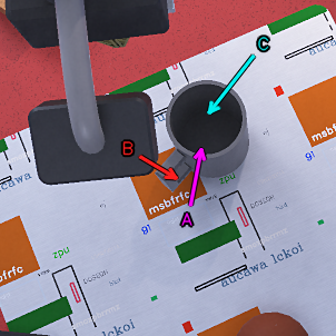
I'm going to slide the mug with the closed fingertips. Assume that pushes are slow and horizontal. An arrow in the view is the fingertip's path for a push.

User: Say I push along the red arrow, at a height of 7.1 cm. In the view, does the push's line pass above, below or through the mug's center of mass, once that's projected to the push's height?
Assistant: Below it

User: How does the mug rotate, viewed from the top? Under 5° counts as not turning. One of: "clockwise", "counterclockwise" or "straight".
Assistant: counterclockwise
